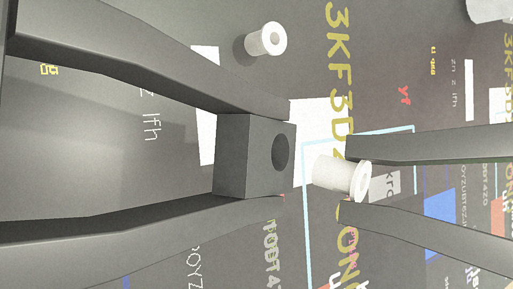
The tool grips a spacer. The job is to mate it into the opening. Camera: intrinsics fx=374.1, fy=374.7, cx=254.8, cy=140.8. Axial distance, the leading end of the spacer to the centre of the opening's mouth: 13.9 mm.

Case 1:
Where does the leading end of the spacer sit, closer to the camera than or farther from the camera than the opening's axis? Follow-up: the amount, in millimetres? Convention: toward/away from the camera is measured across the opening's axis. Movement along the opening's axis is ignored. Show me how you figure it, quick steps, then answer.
Leading end at [318, 169], opening at [280, 152]
Gap along the axis ≈ 13.9 mm
Pushed straight in, it lands at [290, 167]
Its miss has a component of 10.8 px farther from the camera
Scale that way ≈ 1.02 px/mm
Offset = 10.8 / 1.02 = 10.6 mm
Answer: Farther, 10.6 mm

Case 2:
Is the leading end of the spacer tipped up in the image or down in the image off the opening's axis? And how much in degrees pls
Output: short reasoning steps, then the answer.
Leading end at [318, 169]
20 mm back along its center line: [362, 182]
If it were straight, that would be at [364, 173]
The difference has a component of 9.0 px down in the image
At about 2.44 px/mm, that's 9.0 / 2.44 = 3.7 mm
Its back end leans asin(3.7 / 20) = 11° that way, so its leading end points up in the image
Answer: Up, 11°

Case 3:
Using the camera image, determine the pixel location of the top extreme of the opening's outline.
[281, 133]

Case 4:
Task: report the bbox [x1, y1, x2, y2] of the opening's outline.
[271, 133, 289, 171]

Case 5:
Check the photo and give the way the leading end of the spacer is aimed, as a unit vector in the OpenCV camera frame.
[-0.82, -0.22, 0.54]

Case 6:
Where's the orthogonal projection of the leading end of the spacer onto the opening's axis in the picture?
[310, 154]
